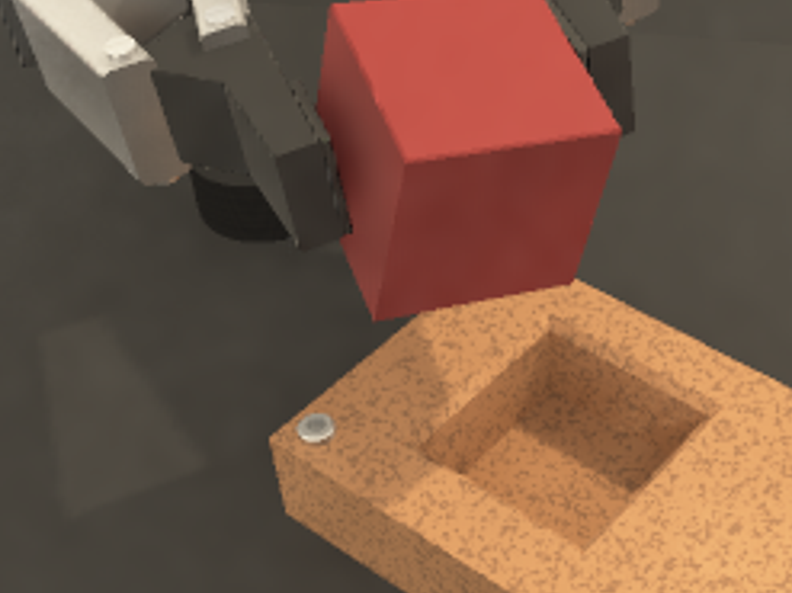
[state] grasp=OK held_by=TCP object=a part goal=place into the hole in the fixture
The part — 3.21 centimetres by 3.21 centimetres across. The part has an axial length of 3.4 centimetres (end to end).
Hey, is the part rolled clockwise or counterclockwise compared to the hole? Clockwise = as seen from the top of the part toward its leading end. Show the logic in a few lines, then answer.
Across its leading end, its midline runs from (342,242) to (530,211)
Matched to the hole, that would run from (368,276) to (503,180)
So it's rolled about 28° clockwise
Answer: clockwise
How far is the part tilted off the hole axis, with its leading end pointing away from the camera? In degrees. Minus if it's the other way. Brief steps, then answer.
If it were straight, the part would be seen about 50° from end-on
It's seen about 44° from end-on
Its top leans 50 - 44 = 6° towards the camera, so its leading end points away from the camera
Answer: 6
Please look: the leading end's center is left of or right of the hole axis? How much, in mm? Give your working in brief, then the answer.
Leading end at (438,226), hole at (563,424)
Gap along the axis ≈ 31.9 mm
Pushed straight in, it lands at (455,370)
Its miss has a component of 103.2 px left
Scale that way ≈ 6.07 px/mm
Offset = 103.2 / 6.07 = 17.0 mm
Answer: 17.0 mm left
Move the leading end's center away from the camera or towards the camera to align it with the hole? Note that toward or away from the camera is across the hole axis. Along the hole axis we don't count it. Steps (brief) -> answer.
Leading end at (438,226), hole at (563,424)
Gap along the axis ≈ 31.9 mm
Pushed straight in, it lands at (455,370)
Its miss has a component of 63.5 px away from the camera
Scale that way ≈ 4.41 px/mm
Offset = 63.5 / 4.41 = 14.4 mm
Answer: towards
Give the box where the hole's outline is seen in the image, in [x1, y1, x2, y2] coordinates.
[415, 322, 709, 540]
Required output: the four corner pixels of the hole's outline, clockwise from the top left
(415,440), (548,322), (709,408), (581,540)
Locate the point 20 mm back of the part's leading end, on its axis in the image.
(459,134)
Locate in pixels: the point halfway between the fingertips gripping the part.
(465,143)
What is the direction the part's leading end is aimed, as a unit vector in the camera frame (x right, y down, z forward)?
[-0.23, 0.66, 0.71]
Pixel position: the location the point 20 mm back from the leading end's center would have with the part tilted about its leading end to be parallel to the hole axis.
(427,123)
